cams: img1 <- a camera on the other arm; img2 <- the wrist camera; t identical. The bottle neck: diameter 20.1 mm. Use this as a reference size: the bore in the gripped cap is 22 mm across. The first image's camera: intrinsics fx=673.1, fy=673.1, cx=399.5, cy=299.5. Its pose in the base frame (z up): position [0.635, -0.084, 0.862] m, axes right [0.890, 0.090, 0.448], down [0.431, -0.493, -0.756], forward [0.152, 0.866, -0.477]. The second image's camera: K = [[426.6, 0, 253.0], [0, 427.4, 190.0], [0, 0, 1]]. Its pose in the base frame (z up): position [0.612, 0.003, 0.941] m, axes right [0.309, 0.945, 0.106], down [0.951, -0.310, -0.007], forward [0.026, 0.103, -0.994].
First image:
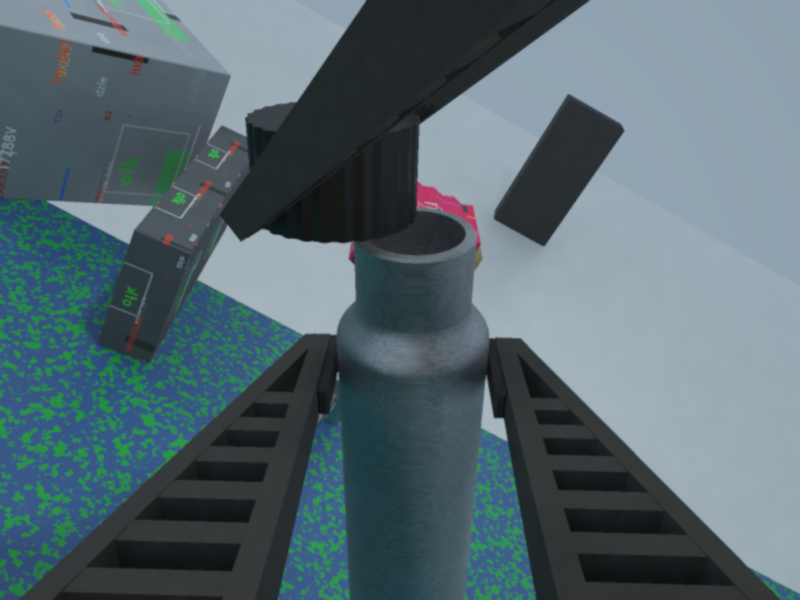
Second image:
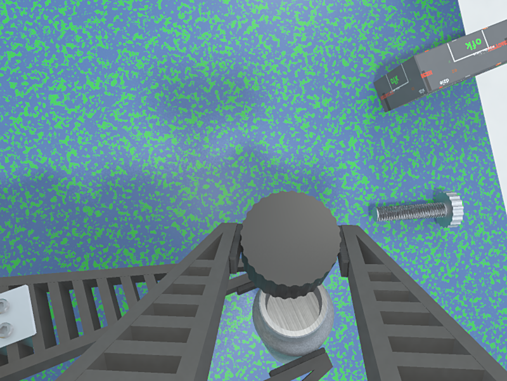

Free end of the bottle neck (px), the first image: [415, 231]
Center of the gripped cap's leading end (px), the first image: [335, 212]
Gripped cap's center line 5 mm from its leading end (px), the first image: [334, 183]
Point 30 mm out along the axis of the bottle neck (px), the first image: [419, 36]
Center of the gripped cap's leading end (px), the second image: [286, 253]
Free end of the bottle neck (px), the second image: [293, 301]
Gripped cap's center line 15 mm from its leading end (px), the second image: [290, 237]
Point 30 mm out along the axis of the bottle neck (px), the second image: [294, 277]
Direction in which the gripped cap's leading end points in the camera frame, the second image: [-0.01, 0.43, 0.90]
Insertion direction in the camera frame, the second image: [0.08, 0.41, 0.91]
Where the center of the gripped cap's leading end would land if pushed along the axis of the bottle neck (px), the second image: [286, 255]
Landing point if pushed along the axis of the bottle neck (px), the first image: [335, 220]
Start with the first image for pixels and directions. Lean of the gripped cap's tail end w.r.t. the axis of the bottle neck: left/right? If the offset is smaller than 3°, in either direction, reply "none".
none
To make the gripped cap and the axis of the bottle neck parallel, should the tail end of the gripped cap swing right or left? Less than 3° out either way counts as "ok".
ok
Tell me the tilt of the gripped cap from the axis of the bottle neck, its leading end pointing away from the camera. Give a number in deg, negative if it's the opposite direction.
-5
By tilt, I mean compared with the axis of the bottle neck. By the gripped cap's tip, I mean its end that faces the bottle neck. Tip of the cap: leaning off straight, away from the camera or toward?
Toward
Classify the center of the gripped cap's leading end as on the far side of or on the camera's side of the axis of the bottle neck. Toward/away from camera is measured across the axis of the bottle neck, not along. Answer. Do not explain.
Far side
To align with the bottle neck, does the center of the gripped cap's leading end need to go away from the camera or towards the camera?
Towards
